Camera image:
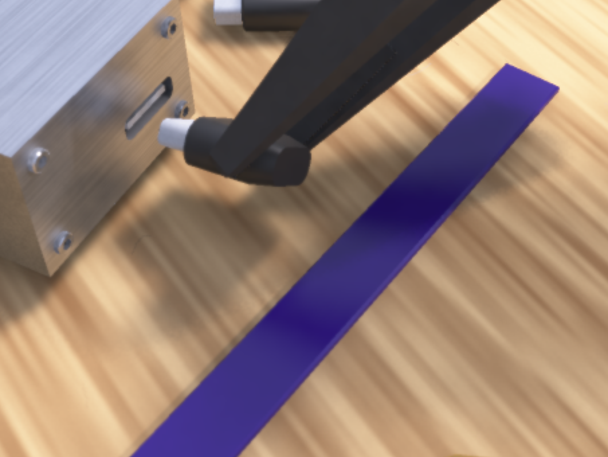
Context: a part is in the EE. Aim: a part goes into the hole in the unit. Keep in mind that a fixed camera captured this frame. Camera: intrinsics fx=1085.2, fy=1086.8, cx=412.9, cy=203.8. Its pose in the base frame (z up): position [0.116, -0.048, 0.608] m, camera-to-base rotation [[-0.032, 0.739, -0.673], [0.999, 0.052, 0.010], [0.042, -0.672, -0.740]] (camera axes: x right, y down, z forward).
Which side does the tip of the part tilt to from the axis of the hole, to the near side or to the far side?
Far side
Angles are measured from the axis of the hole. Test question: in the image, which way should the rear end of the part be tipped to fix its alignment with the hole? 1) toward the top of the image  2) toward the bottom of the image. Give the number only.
2
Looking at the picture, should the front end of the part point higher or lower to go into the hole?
higher
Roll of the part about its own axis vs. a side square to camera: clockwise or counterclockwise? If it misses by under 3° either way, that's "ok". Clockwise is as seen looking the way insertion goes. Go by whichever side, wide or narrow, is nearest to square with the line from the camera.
Counterclockwise
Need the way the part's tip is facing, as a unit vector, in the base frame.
[-0.40, -0.91, -0.09]
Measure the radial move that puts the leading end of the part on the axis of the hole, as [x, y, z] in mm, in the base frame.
[0.0, 0.0, 4.1]
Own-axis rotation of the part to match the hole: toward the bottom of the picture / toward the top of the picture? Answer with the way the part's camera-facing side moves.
Down
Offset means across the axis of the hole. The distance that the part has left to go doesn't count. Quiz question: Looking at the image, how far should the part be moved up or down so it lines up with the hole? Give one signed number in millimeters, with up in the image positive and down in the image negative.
+3 mm
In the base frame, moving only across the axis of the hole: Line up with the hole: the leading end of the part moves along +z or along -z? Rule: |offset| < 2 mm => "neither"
+z
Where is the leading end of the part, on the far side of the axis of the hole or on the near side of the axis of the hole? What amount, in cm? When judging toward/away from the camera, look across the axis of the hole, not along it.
Far side, 0.3 cm
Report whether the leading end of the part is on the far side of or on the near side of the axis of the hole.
Far side
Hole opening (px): [149, 107]
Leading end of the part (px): [181, 132]
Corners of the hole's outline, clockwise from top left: [170, 72], [174, 93], [127, 144], [123, 122]
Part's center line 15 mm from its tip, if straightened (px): [239, 153]
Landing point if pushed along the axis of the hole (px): [152, 121]
